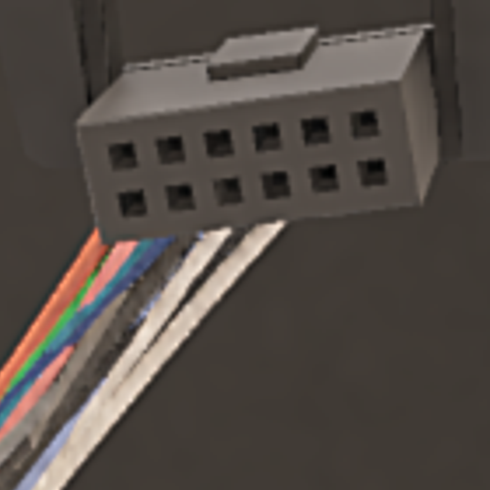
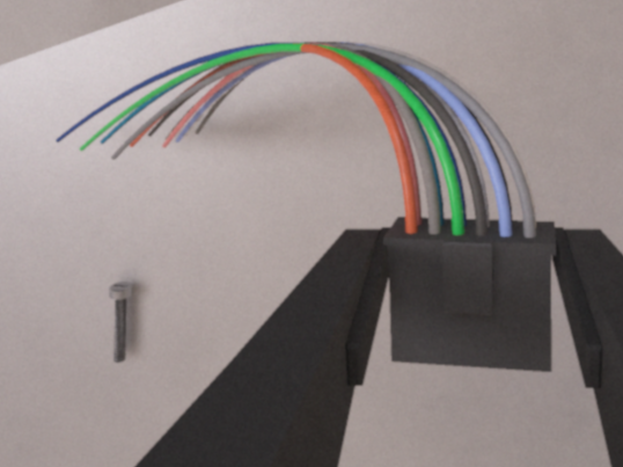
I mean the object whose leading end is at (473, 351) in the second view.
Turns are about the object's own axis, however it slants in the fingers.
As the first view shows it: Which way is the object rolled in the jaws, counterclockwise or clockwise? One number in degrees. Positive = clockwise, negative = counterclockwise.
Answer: -6
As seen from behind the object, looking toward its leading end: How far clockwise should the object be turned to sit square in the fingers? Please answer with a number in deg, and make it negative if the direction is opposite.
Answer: -6
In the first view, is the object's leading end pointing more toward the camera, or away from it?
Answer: Toward
